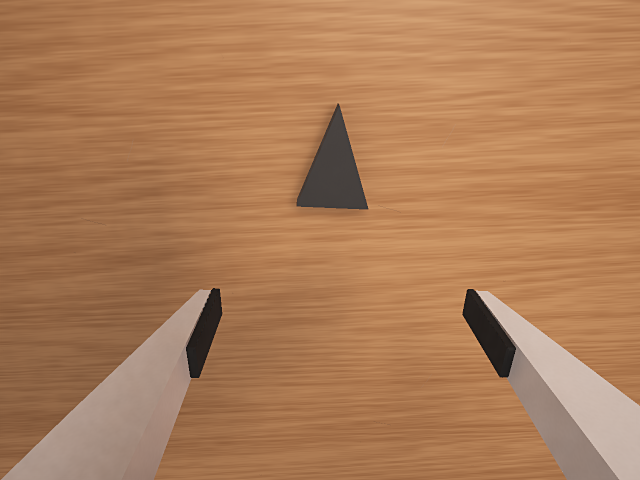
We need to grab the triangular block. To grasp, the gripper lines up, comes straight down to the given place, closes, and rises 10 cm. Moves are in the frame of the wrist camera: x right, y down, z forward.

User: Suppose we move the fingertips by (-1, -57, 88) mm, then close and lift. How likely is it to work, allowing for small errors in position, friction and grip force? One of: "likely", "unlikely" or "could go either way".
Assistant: could go either way
